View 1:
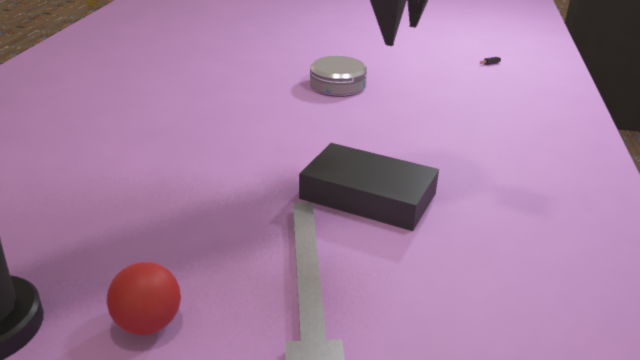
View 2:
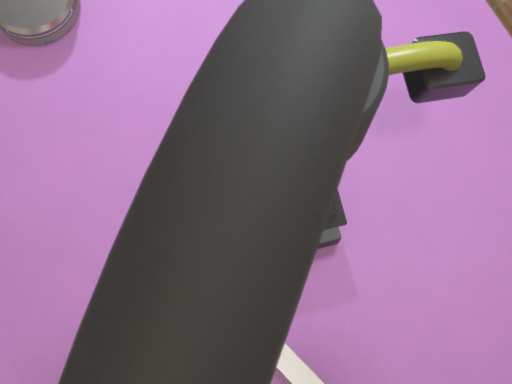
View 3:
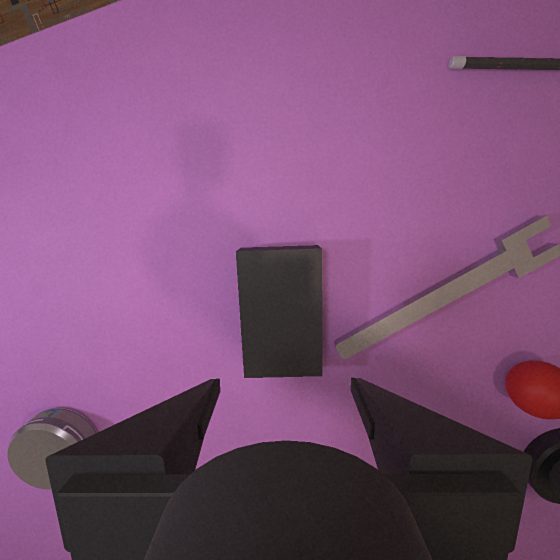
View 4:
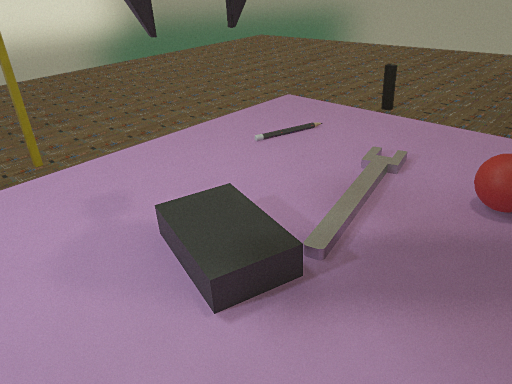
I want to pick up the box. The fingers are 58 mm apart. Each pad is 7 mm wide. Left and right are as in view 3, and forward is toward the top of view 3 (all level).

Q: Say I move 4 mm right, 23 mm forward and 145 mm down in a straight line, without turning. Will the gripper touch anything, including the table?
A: No
